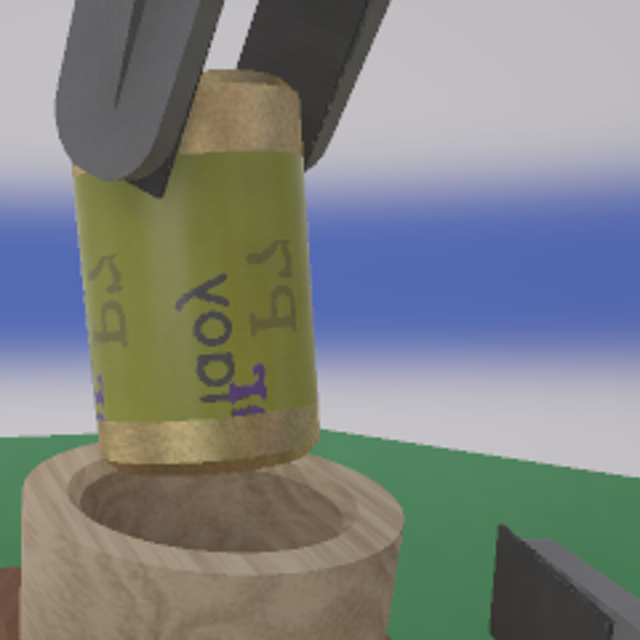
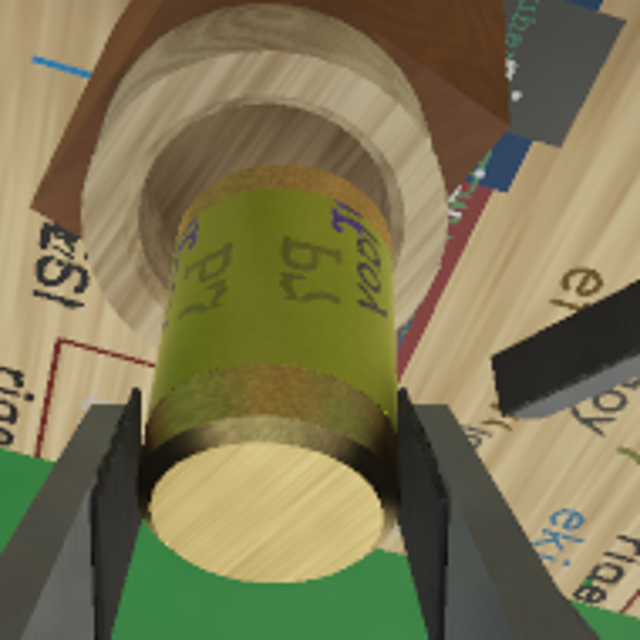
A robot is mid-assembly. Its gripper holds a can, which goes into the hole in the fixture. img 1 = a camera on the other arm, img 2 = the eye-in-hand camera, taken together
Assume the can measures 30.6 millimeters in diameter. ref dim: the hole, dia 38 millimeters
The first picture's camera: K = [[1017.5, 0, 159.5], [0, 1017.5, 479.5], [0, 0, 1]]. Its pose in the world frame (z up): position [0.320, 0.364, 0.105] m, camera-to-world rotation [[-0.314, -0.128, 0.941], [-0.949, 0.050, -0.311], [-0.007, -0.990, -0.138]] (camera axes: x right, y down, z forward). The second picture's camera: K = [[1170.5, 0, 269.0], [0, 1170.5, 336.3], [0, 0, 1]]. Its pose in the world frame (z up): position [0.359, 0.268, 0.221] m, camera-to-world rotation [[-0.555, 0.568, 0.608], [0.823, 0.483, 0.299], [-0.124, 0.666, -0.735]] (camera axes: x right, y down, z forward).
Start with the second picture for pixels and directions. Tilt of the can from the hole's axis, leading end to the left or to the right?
Right
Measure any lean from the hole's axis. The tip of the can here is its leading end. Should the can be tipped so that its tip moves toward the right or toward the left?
Its tip should move toward the left.
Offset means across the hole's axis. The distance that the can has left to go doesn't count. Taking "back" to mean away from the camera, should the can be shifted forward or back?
back
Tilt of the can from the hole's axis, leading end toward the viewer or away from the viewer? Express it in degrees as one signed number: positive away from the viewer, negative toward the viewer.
-13.1
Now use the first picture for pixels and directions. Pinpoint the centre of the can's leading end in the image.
(210, 459)
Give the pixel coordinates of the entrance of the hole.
(212, 493)
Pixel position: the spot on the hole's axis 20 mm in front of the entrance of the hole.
(224, 357)
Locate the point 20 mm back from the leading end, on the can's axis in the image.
(199, 314)
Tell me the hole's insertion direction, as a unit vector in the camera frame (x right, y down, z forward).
[-0.06, 0.94, 0.34]
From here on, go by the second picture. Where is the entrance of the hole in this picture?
(264, 229)
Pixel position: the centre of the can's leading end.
(284, 242)
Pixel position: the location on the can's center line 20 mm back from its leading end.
(278, 340)
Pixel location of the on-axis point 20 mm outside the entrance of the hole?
(264, 296)
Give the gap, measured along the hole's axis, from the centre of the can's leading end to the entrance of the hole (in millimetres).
6
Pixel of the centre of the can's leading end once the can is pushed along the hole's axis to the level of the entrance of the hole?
(284, 223)
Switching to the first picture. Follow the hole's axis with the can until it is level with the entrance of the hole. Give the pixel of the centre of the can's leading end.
(207, 500)
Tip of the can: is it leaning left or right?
Right.
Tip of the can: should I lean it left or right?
Left.
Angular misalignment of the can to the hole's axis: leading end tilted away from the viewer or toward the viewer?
Toward
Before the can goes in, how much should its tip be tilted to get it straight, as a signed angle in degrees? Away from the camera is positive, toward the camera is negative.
+9.8°
